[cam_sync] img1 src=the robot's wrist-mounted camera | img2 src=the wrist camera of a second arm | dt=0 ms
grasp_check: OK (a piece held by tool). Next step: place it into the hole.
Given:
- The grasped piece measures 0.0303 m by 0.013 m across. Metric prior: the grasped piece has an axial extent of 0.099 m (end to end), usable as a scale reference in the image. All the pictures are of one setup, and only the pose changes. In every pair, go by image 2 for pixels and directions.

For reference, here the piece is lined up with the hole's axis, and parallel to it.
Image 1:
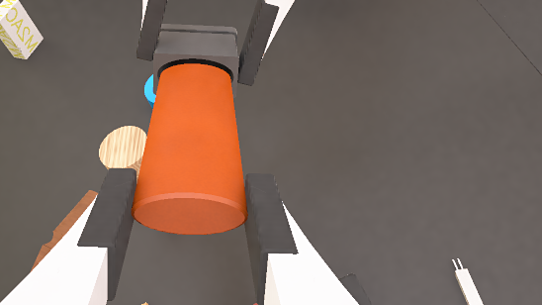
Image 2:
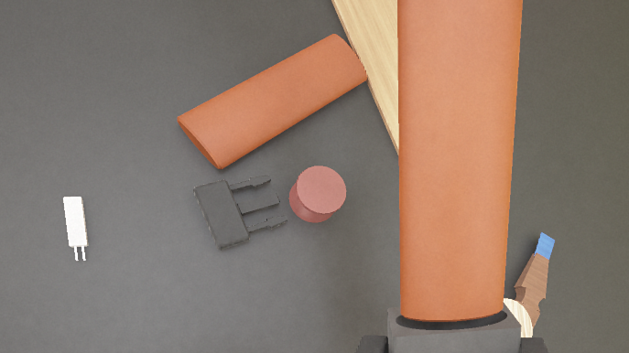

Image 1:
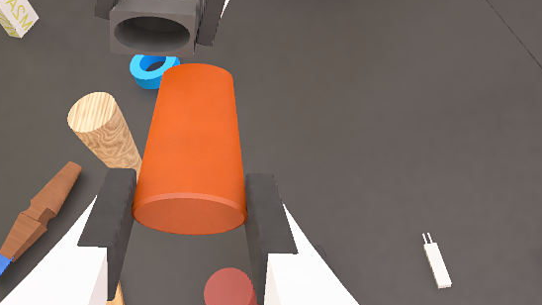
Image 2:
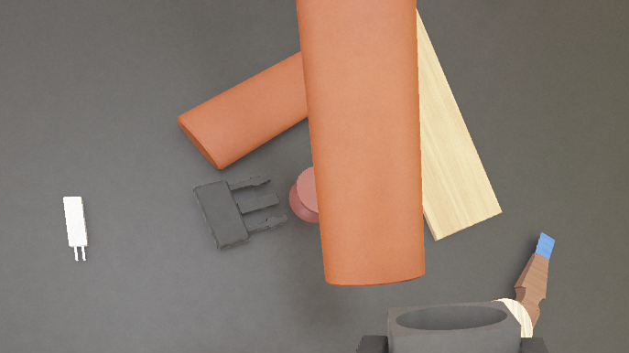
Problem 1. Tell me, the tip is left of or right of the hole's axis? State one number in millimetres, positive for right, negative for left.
-23

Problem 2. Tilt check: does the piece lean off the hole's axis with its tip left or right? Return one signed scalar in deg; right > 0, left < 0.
2

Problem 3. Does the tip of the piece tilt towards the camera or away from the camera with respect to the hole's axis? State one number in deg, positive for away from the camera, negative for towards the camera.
0

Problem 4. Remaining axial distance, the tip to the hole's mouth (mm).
7 mm

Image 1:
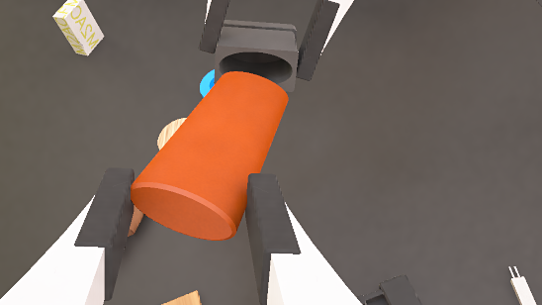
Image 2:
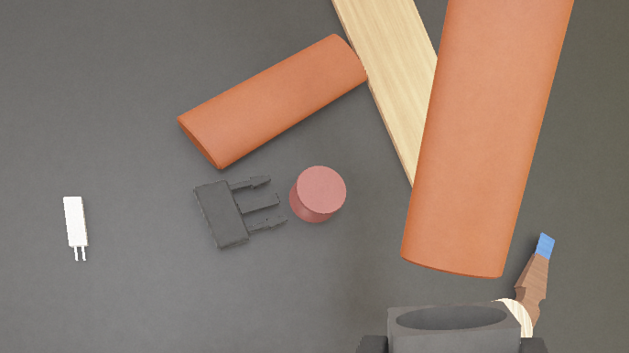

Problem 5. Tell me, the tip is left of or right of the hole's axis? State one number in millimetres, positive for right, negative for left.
-1

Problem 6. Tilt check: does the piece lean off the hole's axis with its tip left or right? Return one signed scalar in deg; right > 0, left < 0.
-11

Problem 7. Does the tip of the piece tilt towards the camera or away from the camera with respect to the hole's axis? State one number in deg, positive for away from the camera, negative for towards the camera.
-1

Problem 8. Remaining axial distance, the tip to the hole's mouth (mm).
14 mm

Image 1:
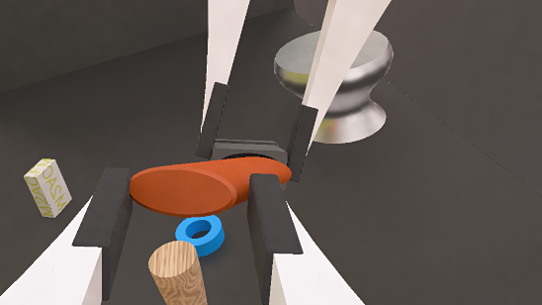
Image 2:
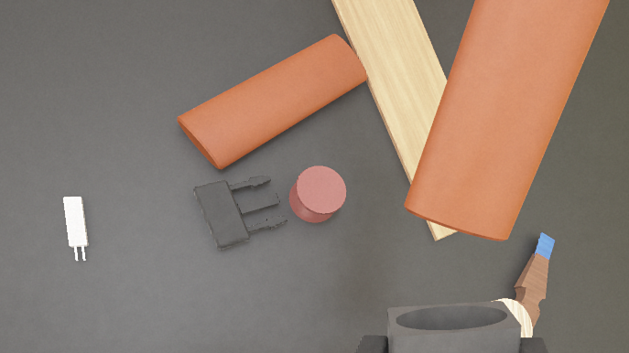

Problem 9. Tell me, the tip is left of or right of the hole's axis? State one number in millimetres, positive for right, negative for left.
0

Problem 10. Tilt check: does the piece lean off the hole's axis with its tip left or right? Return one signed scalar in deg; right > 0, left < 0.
-19

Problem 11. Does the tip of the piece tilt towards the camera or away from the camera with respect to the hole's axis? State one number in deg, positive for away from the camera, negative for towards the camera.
0

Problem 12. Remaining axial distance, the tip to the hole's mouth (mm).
28 mm

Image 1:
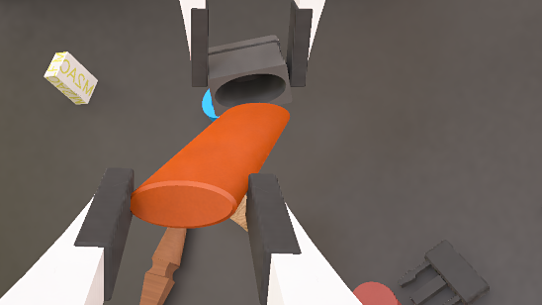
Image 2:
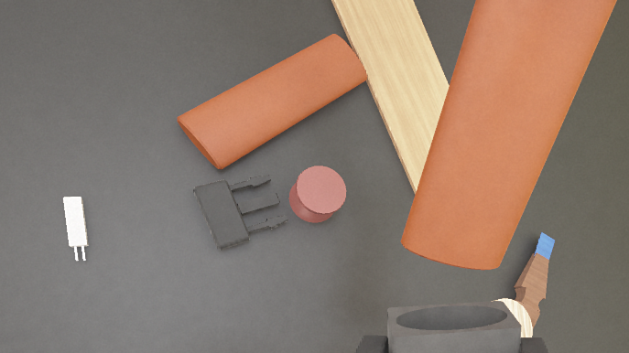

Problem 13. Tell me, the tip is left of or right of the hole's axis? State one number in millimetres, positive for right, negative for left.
-1

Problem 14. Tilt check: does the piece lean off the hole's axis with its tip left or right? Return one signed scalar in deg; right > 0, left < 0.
-17

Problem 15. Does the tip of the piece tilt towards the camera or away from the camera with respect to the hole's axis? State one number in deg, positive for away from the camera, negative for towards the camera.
11

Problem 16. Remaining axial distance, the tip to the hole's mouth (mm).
17 mm
